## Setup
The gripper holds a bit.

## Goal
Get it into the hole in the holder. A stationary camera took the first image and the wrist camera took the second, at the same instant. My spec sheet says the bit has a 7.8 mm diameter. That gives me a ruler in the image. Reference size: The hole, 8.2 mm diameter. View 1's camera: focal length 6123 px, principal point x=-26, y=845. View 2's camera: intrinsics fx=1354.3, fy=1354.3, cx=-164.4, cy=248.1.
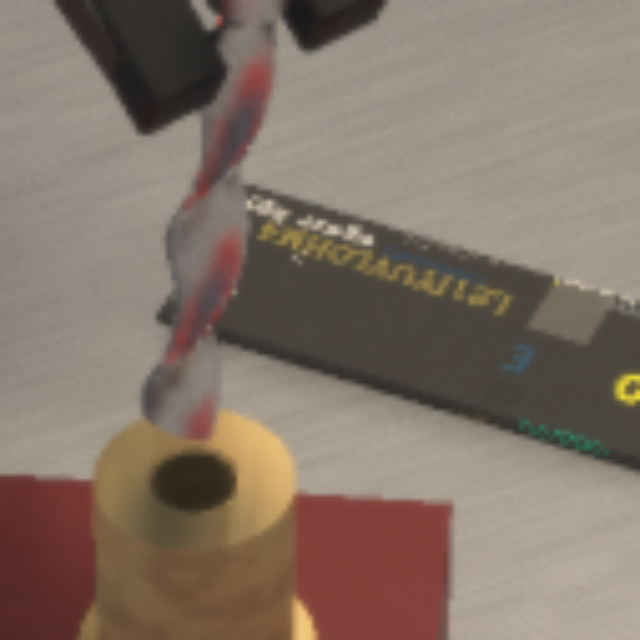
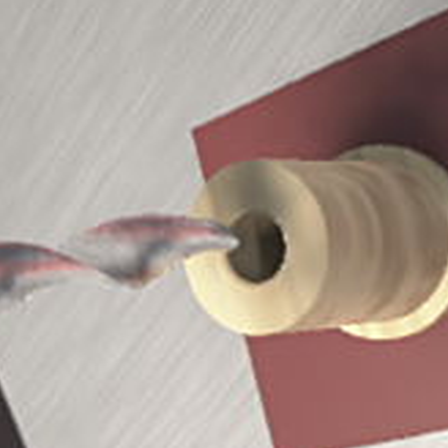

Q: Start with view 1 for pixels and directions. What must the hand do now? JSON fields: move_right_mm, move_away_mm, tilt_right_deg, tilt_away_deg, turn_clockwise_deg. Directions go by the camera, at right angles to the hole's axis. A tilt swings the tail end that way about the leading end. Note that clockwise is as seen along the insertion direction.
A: {"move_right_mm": 1.7, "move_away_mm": 0.8, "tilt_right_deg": -8, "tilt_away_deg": -4, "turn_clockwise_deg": 0}
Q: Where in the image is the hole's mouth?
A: x=194, y=478
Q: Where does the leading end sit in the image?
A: x=176, y=422
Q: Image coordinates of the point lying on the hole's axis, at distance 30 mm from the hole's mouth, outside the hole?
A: x=190, y=251
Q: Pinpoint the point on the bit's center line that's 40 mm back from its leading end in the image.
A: x=230, y=89
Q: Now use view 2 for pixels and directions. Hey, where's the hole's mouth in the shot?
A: x=252, y=247
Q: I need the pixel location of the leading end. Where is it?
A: x=211, y=236
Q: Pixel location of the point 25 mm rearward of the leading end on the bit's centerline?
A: x=28, y=273
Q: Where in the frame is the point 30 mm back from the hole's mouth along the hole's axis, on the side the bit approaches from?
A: x=59, y=255
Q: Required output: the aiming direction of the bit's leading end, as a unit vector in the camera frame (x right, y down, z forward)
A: [0.86, -0.15, 0.49]
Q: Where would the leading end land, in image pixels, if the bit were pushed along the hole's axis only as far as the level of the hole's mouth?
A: x=260, y=234
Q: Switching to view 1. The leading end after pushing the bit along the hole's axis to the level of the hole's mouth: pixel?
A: x=177, y=484
